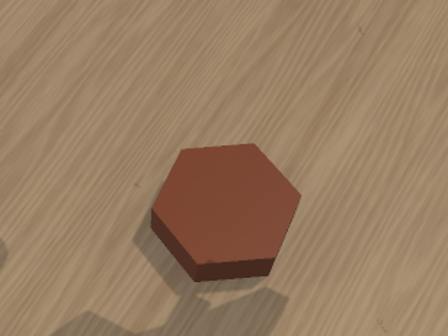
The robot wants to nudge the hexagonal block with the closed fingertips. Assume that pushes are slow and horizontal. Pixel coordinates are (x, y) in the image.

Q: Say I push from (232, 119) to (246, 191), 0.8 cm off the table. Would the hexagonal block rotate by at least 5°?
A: Yes.
